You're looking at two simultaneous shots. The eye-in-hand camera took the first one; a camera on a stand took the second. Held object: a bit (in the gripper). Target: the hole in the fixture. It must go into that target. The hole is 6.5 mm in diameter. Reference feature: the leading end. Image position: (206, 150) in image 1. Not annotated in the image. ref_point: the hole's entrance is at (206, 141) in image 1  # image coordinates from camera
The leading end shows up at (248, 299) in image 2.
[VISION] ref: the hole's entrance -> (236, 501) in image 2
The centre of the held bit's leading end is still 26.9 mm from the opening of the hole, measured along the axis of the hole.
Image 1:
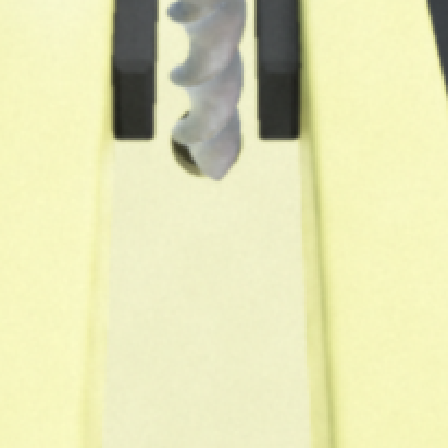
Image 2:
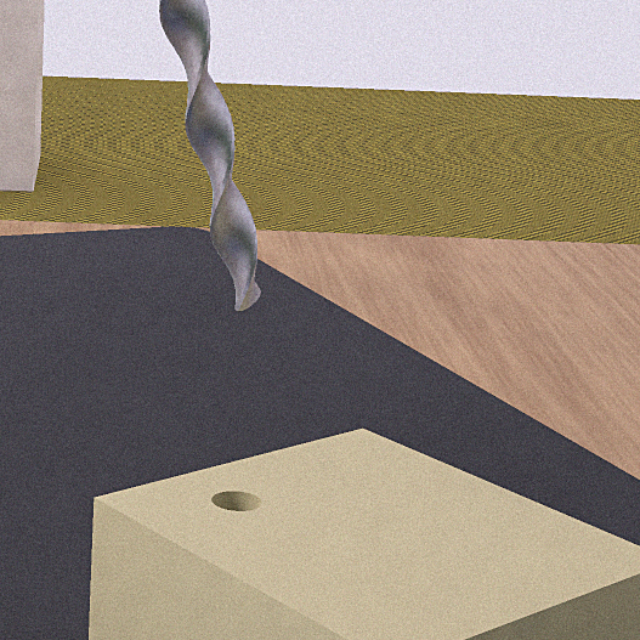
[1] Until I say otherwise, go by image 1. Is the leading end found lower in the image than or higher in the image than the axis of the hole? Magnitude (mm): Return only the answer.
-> higher, 1 mm
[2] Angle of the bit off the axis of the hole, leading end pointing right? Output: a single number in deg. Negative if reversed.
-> 1
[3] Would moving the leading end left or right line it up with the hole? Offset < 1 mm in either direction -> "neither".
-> neither
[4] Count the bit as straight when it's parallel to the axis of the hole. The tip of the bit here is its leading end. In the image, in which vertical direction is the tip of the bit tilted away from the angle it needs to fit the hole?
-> Down
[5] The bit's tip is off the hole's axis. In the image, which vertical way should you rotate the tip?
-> Up
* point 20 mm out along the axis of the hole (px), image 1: (209, 153)
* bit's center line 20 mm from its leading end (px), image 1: (206, 70)
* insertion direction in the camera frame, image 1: [-0.01, 0.07, 1.00]
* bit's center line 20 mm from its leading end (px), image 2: (215, 152)
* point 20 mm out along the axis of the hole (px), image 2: (246, 351)
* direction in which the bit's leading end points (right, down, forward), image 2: [0.23, 0.85, 0.47]
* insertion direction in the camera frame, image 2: [-0.04, 0.95, 0.30]
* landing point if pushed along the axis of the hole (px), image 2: (234, 502)
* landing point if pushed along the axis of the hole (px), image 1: (203, 135)
